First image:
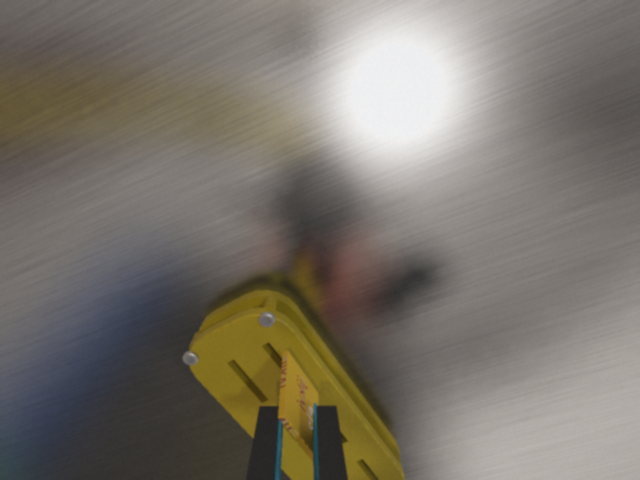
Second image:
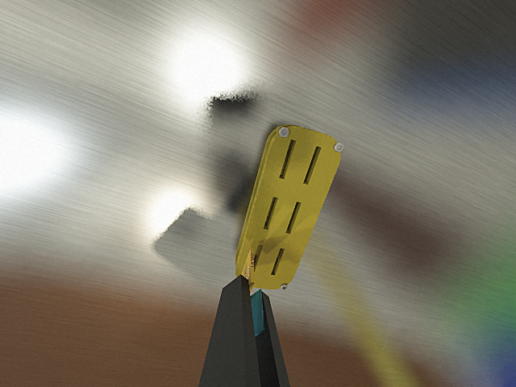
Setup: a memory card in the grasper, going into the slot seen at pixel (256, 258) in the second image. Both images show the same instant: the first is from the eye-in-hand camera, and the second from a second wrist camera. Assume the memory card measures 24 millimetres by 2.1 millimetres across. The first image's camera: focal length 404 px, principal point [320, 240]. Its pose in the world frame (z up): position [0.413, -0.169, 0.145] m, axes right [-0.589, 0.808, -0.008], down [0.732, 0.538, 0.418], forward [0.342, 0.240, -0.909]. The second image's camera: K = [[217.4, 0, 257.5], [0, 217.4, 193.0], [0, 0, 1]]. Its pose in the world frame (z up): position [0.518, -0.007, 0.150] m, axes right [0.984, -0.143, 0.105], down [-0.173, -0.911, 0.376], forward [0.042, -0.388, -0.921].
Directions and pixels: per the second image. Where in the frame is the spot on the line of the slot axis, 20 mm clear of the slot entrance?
[259, 278]

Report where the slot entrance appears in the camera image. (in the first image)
[282, 365]

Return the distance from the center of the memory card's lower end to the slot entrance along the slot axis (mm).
6.6 mm

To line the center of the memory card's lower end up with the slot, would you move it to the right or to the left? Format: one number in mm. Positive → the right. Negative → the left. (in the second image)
+6.8

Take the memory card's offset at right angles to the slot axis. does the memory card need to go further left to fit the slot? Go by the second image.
no

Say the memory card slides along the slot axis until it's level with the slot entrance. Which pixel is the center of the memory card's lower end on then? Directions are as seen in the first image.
[301, 361]

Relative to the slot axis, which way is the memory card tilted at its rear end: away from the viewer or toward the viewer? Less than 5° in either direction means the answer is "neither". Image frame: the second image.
neither

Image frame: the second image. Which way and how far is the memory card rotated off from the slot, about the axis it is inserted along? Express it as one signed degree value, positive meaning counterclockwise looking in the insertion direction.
-2°

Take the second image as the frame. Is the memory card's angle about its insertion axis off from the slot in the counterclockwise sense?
No.

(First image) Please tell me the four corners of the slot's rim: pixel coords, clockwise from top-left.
[261, 345], [268, 342], [302, 384], [295, 387]

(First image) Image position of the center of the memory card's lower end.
[300, 372]

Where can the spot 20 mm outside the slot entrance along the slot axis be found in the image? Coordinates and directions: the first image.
[277, 404]

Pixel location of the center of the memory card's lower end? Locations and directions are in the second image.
[247, 261]

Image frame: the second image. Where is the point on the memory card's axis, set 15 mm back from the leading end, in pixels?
[247, 276]

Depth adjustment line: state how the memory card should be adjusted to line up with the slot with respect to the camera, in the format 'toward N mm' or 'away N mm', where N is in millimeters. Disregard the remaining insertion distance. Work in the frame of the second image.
away 4.4 mm

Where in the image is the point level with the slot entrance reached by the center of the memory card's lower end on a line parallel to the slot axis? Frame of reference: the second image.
[246, 255]

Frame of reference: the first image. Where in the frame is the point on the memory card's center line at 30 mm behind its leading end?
[300, 436]

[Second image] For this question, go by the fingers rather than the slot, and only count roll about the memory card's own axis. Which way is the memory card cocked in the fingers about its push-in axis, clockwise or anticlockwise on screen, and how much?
anticlockwise, 30°

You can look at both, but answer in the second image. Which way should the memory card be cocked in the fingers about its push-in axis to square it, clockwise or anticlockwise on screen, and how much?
clockwise, 30°

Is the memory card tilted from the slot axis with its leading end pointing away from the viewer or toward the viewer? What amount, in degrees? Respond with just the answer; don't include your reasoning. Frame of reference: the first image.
away, 3°

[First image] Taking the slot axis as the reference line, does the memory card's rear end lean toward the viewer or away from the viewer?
toward
